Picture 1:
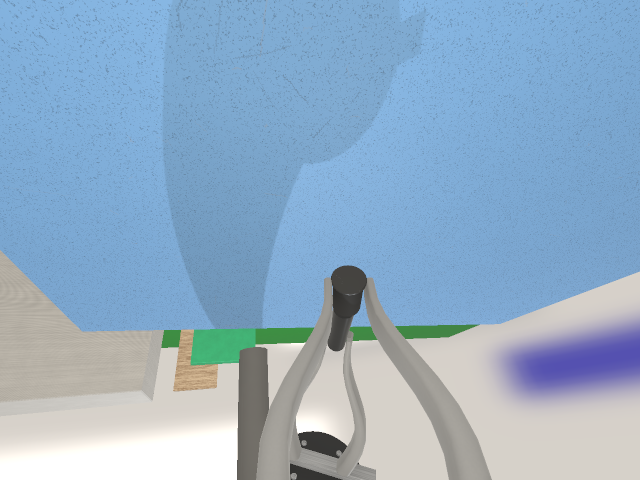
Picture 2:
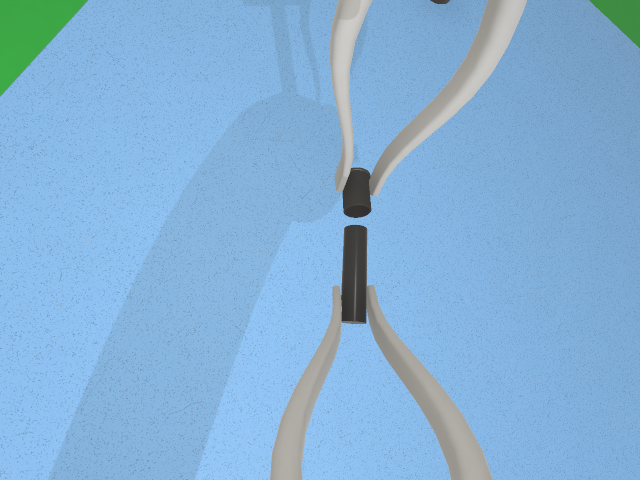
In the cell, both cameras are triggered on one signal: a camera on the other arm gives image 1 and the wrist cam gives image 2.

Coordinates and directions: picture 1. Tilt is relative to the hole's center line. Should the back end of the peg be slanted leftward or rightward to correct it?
It should be slanted rightward.
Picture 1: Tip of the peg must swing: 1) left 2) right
1
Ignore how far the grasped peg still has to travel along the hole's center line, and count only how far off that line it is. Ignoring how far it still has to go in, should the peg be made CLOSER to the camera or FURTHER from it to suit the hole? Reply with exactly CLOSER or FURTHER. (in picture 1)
CLOSER
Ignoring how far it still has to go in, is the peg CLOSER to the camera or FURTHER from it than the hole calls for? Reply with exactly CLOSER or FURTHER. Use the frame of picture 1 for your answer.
FURTHER
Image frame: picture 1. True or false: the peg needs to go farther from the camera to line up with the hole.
False
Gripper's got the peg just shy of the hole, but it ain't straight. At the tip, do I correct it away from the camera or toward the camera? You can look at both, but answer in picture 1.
Away
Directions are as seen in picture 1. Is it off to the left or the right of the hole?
left
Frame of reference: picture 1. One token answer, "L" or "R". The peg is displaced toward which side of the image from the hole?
L
